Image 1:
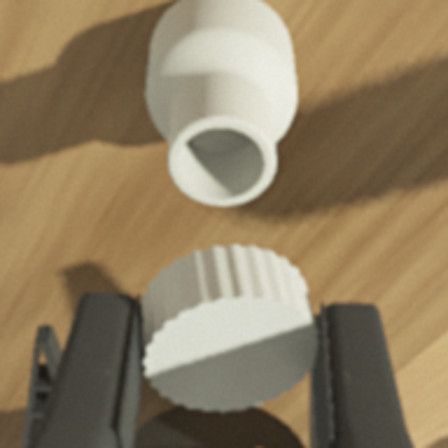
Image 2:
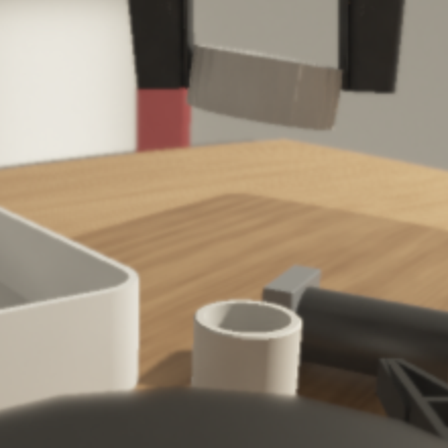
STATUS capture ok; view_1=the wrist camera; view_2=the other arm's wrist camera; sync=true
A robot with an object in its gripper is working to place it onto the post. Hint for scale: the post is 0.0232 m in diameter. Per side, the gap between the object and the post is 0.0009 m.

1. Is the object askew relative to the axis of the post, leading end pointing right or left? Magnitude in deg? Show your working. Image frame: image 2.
Leading end at (259, 114)
10 mm back along its center line: (268, 66)
If it were straight, that would be at (261, 65)
The difference has a component of 6.3 px right
At about 5.03 px/mm, that's 6.3 / 5.03 = 1.3 mm
Its tail end leans asin(1.3 / 10) = 7° that way, so its leading end points left
Answer: 7° left
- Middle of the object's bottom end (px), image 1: (224, 307)
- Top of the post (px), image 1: (221, 164)
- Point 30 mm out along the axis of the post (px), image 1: (221, 260)
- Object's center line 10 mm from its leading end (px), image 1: (232, 349)
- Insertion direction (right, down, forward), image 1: [-0.04, -0.76, 0.65]
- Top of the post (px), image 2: (247, 317)
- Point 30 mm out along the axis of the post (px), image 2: (254, 179)
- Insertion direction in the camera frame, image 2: [-0.02, 0.92, 0.39]
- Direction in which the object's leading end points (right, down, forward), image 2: [-0.15, 0.91, 0.39]
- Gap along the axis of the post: 43.3 mm
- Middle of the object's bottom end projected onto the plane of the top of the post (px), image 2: (250, 316)
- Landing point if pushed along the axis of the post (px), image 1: (224, 161)

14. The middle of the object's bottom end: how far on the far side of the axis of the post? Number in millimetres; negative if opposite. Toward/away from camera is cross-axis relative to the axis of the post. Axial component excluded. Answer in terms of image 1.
-0.8
